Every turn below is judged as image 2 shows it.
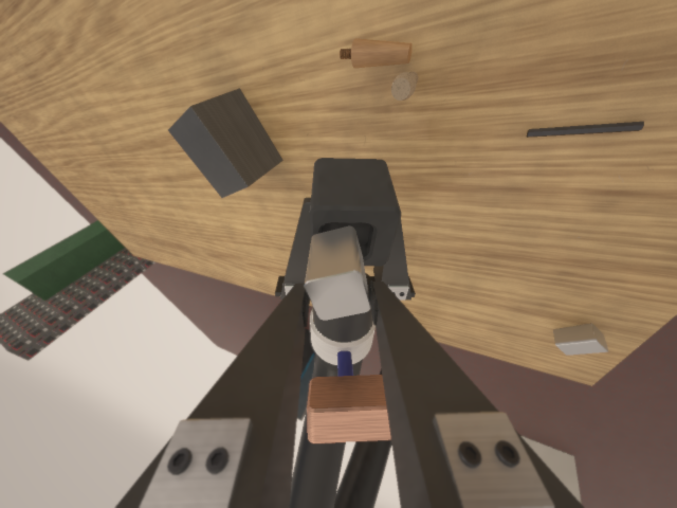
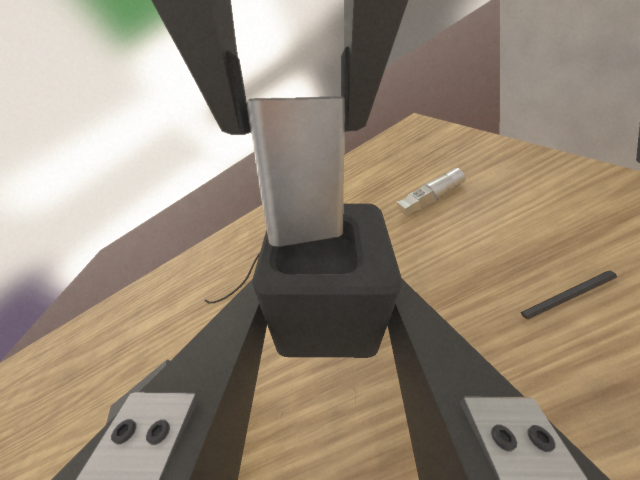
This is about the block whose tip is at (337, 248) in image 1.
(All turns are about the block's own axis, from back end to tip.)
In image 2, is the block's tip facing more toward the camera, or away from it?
away
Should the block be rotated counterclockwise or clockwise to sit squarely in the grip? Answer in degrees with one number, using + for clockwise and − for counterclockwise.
+14
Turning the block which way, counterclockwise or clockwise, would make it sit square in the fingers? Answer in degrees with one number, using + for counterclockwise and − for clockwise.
-14
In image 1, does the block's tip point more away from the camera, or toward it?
away
